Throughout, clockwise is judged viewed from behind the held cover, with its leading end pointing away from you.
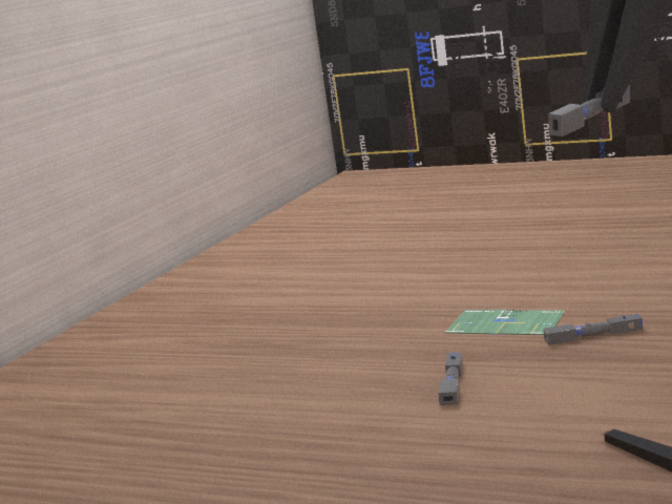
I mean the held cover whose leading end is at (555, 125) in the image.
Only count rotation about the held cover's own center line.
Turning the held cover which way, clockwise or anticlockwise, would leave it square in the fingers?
clockwise
